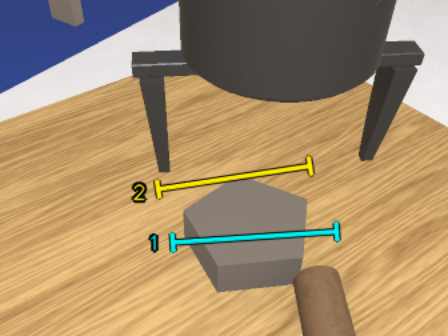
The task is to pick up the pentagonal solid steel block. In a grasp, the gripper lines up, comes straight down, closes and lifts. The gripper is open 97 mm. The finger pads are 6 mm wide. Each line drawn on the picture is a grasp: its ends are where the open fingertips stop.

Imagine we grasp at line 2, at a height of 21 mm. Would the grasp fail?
Yes.
